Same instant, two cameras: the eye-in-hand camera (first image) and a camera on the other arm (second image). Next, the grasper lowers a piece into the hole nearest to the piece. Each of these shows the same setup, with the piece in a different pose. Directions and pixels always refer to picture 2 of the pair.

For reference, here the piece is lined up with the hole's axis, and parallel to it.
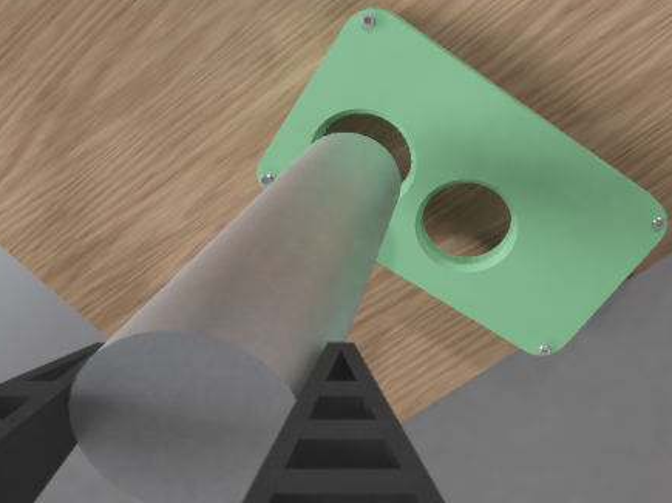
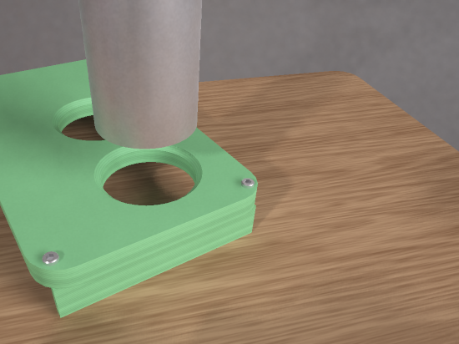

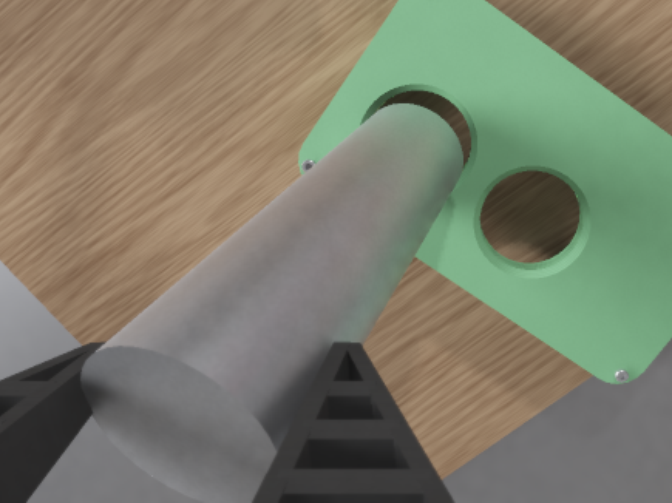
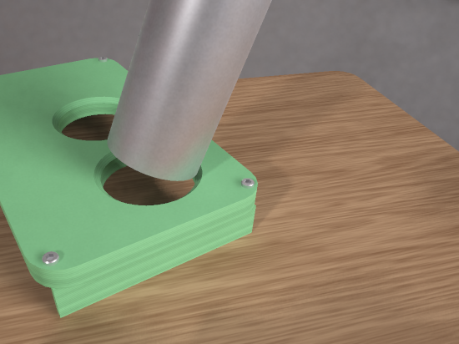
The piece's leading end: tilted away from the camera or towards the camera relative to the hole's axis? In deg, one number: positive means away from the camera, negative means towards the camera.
-7.2

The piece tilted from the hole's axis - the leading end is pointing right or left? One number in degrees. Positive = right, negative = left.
-20.1
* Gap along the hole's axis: 0.59 cm
